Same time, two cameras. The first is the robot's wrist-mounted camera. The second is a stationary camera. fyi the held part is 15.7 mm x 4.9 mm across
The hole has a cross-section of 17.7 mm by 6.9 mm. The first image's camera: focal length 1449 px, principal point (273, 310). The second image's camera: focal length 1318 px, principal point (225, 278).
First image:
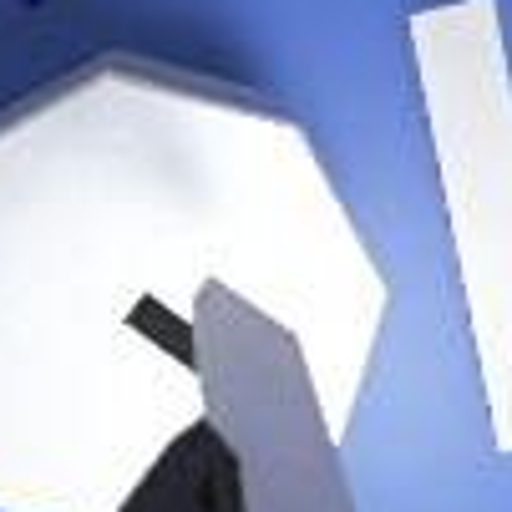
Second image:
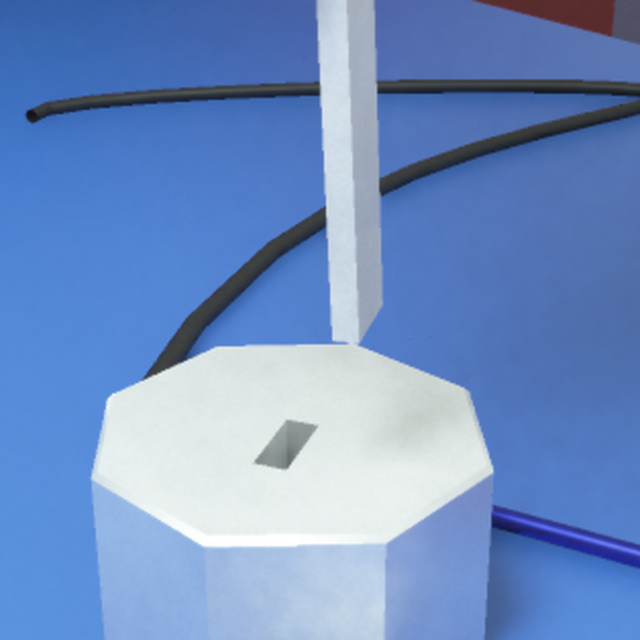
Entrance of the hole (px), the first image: (176, 337)
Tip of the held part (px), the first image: (244, 315)
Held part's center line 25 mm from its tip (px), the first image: (257, 374)
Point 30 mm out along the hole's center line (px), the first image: (179, 393)
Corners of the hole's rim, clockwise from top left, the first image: (145, 288), (232, 353), (206, 385), (119, 321)
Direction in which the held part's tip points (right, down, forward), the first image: [-0.08, -0.29, 0.95]
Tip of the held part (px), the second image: (358, 323)
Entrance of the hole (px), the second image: (286, 443)
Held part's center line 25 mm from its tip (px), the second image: (353, 193)
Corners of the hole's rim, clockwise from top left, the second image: (286, 419), (319, 425), (286, 470), (252, 463)
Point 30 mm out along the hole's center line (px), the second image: (284, 302)
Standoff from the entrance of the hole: 28 mm
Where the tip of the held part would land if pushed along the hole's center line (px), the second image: (357, 459)
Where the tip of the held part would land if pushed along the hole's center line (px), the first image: (234, 270)

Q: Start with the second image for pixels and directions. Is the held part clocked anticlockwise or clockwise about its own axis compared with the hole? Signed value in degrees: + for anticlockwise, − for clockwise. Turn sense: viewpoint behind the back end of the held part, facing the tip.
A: 2

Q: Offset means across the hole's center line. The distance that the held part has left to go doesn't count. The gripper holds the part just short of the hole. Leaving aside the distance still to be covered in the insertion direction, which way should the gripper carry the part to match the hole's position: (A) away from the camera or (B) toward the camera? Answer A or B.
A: A

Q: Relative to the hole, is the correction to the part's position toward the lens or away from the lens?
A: Away from the lens

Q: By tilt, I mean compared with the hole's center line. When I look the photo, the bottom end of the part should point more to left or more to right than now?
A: left

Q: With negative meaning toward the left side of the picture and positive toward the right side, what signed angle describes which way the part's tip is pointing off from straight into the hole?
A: +2°
